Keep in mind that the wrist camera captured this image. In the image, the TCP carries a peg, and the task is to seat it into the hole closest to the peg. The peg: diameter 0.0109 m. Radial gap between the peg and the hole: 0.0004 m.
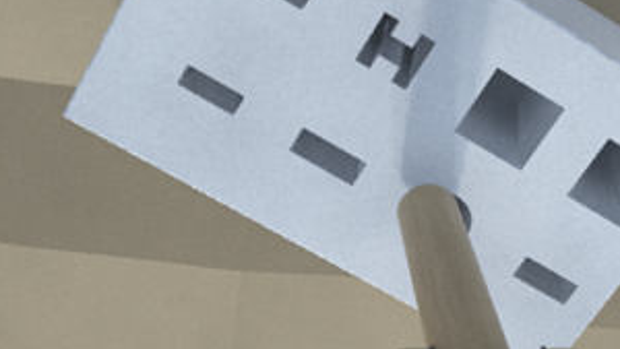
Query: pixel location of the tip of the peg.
(427, 212)

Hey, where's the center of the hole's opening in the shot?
(439, 220)

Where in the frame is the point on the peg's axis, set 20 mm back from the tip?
(443, 267)

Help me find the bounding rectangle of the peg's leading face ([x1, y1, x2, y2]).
[397, 184, 457, 239]

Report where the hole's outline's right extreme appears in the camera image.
(471, 223)

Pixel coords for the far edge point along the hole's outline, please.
(436, 249)

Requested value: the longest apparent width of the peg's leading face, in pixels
62

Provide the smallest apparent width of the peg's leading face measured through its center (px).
54

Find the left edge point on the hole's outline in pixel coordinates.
(407, 217)

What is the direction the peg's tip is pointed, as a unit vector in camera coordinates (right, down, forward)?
[-0.18, -0.35, 0.92]

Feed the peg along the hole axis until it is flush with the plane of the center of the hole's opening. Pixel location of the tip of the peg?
(428, 203)

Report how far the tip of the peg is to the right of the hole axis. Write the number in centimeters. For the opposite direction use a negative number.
-0.23

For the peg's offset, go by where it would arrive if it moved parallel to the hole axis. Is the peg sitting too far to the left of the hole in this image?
Yes

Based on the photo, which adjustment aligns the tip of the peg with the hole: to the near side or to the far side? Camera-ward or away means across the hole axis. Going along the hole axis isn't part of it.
far side
